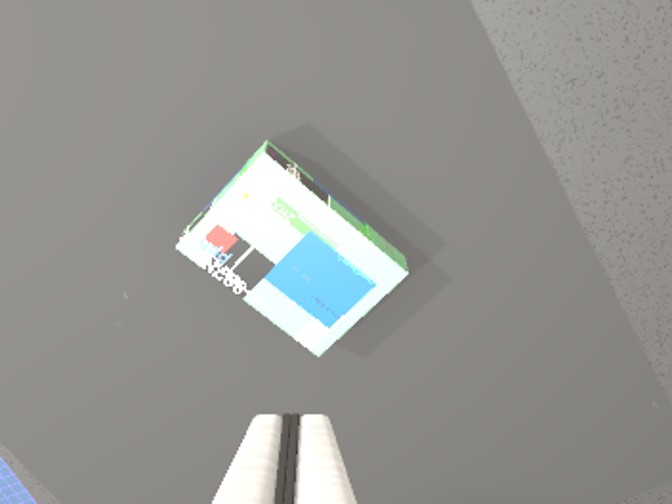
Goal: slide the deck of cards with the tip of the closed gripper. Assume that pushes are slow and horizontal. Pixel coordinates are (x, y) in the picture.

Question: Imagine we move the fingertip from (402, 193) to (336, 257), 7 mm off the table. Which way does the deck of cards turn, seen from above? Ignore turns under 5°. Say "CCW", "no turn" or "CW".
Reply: CW
